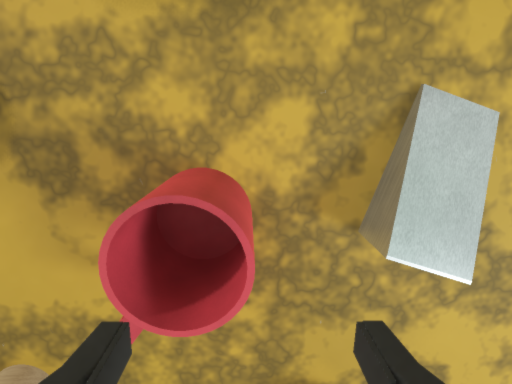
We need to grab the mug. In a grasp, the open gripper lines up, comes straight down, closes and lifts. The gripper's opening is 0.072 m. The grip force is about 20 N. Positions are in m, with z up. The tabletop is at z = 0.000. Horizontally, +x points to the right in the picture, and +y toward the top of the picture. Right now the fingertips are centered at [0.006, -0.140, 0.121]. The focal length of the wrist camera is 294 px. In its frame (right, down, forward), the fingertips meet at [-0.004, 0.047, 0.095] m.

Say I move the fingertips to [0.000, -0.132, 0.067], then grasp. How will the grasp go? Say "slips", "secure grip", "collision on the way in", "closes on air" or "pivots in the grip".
secure grip

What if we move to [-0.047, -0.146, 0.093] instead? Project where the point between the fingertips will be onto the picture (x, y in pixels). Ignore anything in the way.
[117, 303]

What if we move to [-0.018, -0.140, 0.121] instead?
[168, 338]

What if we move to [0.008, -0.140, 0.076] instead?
[248, 268]

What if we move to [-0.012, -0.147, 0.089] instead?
[204, 298]
